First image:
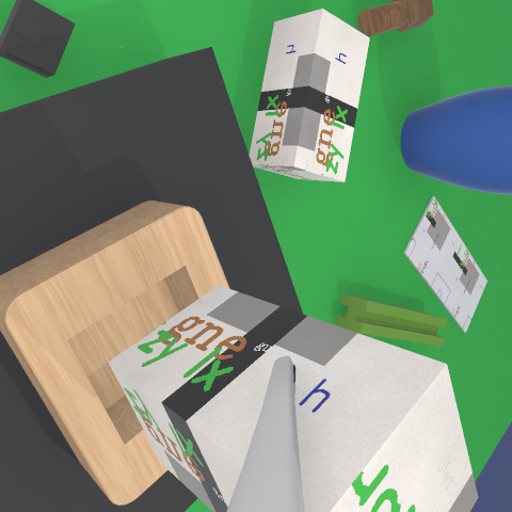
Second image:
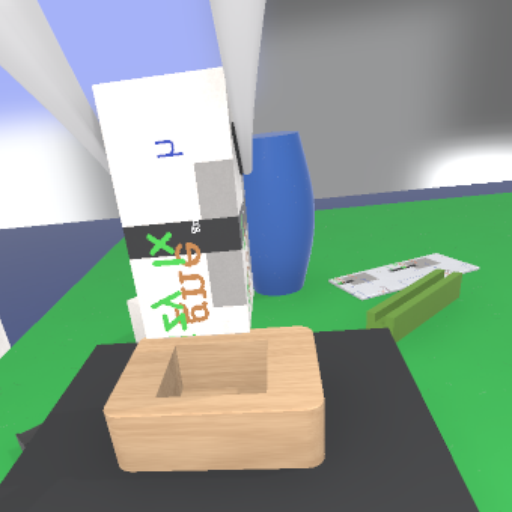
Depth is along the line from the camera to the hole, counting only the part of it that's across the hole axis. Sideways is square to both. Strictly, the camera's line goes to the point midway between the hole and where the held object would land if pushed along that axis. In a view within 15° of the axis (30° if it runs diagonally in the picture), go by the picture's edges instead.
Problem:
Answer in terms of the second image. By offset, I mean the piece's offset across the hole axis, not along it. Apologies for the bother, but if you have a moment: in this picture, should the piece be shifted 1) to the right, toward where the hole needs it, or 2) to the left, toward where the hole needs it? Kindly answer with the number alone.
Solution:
1
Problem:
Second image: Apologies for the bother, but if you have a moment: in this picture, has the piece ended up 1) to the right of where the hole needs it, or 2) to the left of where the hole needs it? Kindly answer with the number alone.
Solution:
2
